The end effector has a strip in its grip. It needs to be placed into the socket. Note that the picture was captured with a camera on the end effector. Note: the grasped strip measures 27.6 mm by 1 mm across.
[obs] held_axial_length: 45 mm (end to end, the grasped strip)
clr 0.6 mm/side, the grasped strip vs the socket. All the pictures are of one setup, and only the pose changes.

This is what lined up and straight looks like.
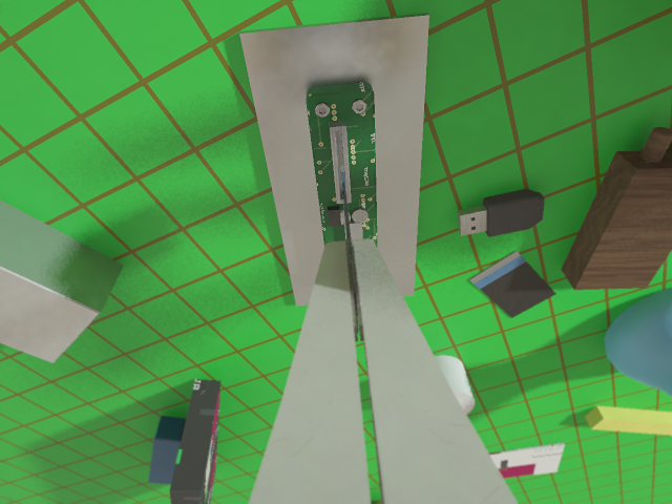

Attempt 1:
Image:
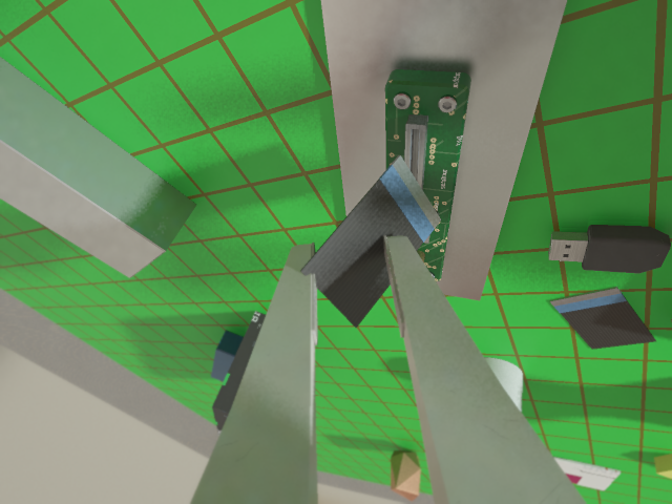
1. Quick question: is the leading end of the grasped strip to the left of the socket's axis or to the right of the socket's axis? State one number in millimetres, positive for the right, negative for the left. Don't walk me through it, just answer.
3.9
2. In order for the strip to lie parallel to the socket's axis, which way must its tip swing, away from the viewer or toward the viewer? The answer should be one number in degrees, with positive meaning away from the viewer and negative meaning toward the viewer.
17
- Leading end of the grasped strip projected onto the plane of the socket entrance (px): (425, 169)

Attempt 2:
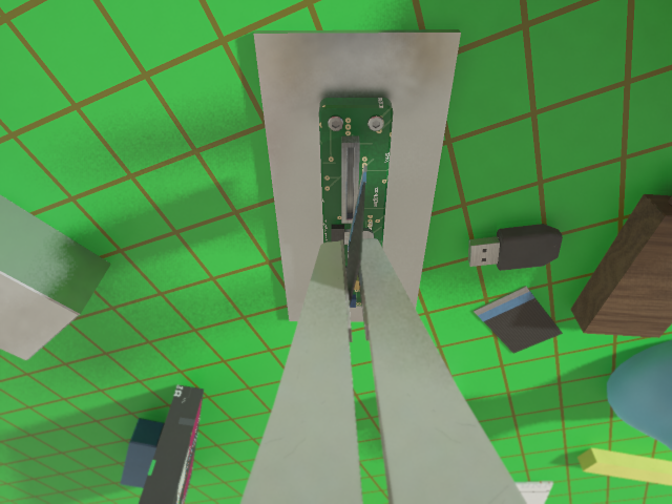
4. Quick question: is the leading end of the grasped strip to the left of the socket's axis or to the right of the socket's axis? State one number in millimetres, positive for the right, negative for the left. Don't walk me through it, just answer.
2.4
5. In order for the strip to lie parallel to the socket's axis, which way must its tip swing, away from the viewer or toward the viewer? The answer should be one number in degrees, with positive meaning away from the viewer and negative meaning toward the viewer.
0
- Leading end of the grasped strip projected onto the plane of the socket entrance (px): (357, 188)

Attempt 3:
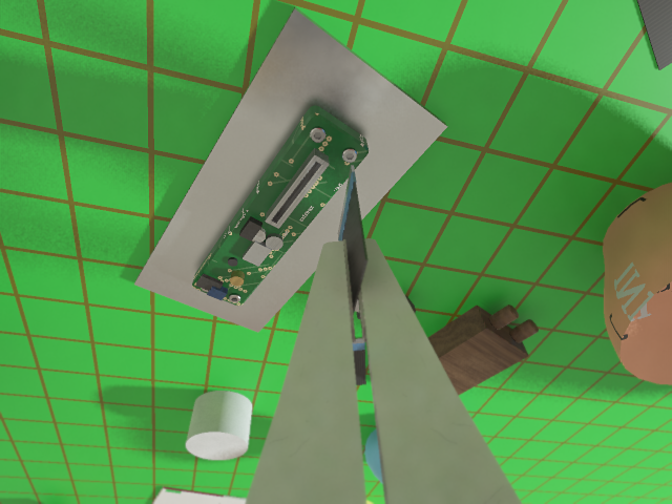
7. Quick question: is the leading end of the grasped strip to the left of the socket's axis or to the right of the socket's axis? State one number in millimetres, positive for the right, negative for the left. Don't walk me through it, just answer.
16.9
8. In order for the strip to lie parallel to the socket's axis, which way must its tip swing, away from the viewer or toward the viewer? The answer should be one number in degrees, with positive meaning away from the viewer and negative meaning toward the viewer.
0
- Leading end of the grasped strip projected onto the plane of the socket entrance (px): (344, 190)

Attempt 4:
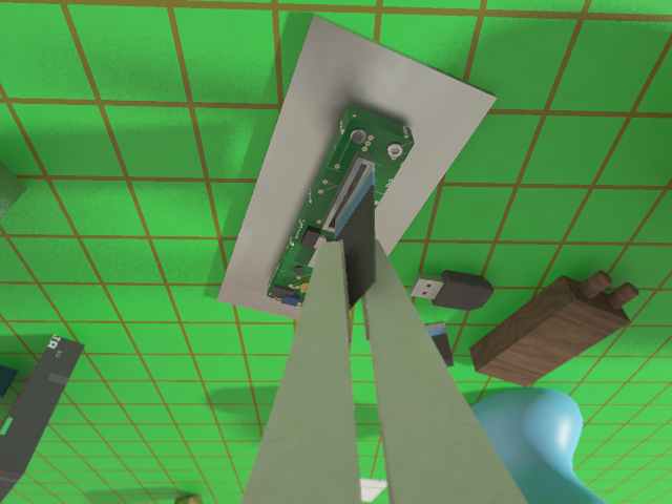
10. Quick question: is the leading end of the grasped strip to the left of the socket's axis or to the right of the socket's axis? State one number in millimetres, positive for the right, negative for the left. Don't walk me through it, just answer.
2.4
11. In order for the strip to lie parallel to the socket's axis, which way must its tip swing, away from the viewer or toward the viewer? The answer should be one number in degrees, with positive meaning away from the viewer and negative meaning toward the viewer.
6
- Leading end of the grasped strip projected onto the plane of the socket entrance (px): (353, 185)

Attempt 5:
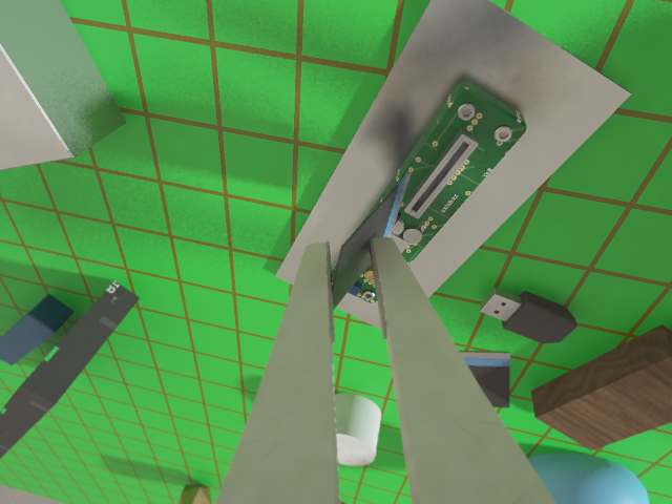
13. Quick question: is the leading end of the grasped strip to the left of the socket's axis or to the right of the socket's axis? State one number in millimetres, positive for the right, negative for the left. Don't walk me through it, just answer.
-11.6
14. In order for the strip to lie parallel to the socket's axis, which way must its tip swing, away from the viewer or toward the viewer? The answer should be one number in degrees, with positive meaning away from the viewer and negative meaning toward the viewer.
-2
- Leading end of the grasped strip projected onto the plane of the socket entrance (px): (399, 202)

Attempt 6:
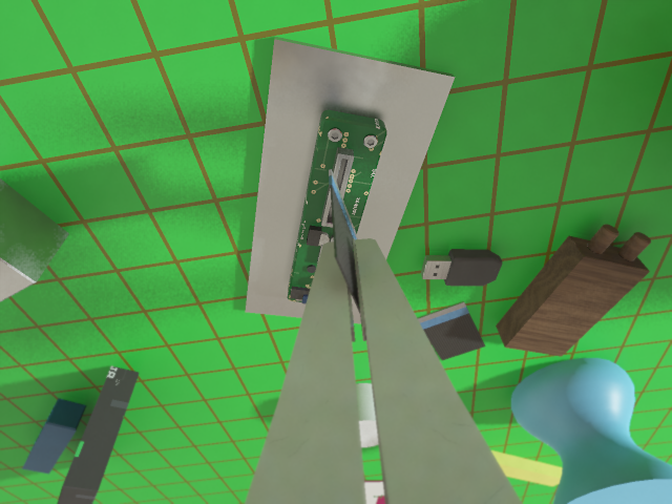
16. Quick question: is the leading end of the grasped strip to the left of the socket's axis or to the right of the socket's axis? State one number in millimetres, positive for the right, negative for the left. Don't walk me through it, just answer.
2.0
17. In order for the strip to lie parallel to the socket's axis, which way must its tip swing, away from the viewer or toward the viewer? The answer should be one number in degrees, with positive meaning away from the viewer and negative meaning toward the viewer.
-3
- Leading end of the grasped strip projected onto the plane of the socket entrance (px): (340, 176)
